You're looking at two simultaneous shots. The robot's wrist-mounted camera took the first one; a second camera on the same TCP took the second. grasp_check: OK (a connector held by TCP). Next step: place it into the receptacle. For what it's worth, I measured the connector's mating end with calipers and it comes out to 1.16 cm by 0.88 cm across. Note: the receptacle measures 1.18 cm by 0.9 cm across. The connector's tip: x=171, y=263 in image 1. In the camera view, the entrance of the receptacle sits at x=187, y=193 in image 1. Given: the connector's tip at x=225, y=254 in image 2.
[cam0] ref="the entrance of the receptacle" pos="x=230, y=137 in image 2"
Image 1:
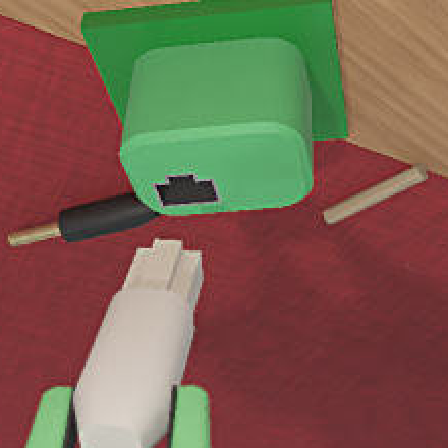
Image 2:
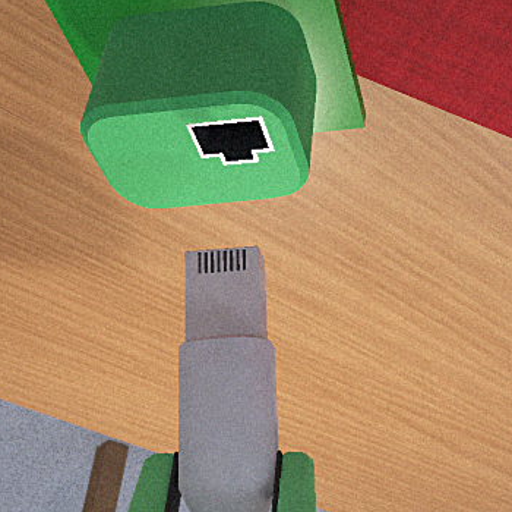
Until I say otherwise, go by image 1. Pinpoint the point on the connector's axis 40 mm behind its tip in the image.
x=115, y=430
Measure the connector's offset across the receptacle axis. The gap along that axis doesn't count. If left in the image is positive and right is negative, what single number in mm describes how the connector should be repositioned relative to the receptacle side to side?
-1.7 mm
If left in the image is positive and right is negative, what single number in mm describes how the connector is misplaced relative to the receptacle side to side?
+1.7 mm
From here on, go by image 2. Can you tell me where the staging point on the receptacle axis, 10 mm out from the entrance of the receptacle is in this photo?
x=223, y=181
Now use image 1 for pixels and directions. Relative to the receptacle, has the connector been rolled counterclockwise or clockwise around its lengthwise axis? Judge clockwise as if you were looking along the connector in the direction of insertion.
Clockwise
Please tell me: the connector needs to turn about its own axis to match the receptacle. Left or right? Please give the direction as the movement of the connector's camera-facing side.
Left
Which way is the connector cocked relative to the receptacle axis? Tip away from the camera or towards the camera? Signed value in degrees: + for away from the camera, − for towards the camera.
18
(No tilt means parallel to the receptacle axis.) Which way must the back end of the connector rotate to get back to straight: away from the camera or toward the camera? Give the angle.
Away from the camera, 18°
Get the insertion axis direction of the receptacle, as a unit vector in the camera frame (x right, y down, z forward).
[-0.01, -0.80, 0.60]
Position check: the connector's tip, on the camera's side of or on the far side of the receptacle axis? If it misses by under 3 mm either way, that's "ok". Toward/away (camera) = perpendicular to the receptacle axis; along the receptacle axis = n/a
Camera's side
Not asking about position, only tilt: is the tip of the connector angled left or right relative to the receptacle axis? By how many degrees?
Right, 8°
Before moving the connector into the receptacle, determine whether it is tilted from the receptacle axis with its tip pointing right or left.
Right
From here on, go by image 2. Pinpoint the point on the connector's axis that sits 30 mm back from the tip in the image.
x=229, y=442
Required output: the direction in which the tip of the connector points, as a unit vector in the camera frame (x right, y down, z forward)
[-0.09, -0.95, 0.31]
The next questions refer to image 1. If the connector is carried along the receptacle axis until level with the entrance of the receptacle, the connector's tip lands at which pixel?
x=180, y=176
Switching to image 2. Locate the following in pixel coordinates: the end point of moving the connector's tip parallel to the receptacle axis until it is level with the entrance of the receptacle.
x=240, y=160
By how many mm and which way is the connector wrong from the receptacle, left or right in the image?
2.2 mm right
